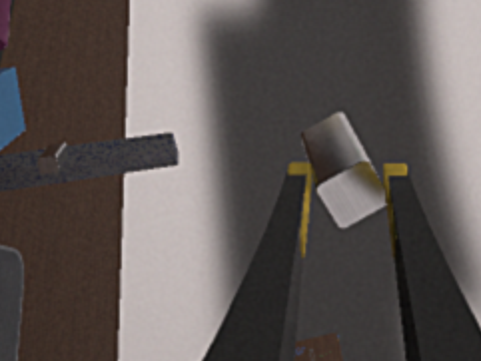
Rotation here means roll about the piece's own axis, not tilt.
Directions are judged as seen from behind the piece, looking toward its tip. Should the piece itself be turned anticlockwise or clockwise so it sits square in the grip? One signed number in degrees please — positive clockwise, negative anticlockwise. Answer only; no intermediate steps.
25.6

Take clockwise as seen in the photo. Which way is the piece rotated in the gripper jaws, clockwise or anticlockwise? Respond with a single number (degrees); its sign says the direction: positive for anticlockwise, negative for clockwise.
25.6

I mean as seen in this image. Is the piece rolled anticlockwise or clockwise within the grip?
Anticlockwise

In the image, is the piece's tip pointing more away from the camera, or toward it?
Away

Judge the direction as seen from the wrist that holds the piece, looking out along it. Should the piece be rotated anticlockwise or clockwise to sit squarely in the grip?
Clockwise
